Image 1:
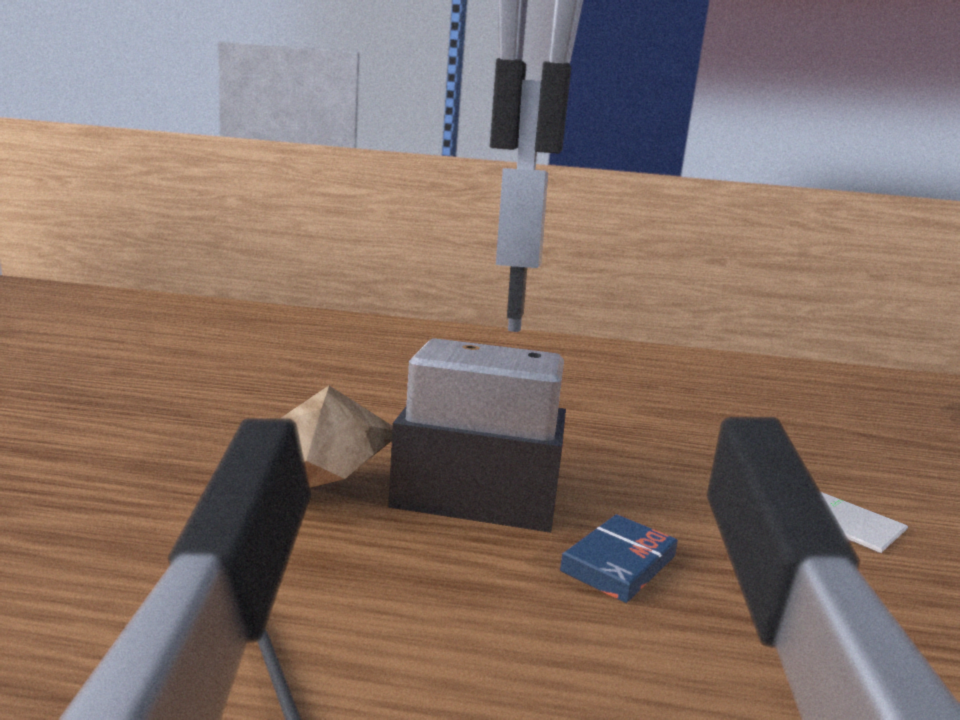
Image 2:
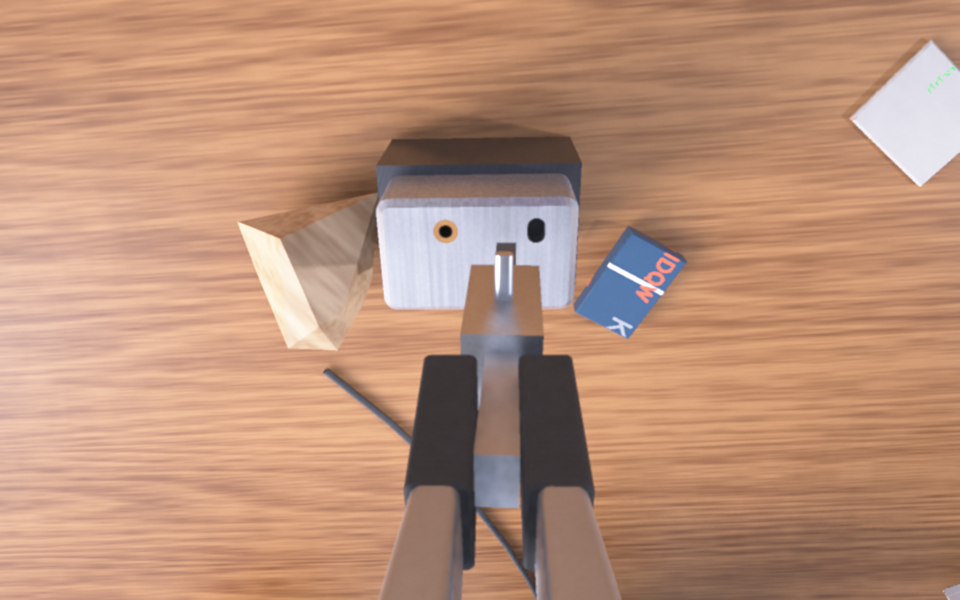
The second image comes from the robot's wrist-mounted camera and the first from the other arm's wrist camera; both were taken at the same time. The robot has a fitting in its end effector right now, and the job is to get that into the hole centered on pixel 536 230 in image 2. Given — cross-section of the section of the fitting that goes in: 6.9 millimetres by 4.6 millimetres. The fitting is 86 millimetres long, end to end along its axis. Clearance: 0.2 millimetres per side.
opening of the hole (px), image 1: (534, 355)
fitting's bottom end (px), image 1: (514, 330)
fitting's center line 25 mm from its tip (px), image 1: (519, 262)
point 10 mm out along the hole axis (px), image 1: (537, 329)
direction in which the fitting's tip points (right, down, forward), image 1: [-0.06, 0.97, 0.23]
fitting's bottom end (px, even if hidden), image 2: (506, 259)
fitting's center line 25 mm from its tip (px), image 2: (504, 299)
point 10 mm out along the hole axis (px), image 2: (538, 244)
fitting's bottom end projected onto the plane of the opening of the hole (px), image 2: (505, 245)
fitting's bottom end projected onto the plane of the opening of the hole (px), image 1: (511, 355)

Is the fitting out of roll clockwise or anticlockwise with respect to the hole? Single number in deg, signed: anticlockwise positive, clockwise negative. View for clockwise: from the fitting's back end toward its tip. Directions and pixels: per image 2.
-0.8

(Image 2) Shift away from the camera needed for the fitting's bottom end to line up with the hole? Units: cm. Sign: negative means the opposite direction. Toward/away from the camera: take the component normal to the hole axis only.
-0.34

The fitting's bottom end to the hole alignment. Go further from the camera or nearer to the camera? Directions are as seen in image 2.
nearer

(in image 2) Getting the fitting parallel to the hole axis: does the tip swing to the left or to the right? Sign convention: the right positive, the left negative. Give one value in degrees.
-1.5

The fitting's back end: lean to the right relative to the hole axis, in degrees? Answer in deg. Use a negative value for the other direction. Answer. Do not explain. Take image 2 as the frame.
-1.5

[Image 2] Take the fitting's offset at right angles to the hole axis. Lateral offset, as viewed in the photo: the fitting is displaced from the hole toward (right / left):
Left

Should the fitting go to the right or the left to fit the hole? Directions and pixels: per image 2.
It should go to the right.

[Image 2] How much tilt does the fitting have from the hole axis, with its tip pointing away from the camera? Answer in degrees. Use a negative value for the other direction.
2.9

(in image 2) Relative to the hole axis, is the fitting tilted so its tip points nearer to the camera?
no

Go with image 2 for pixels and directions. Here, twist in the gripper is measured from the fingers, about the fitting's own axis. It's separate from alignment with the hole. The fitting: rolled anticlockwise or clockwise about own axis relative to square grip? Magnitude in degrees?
clockwise, 0.8°
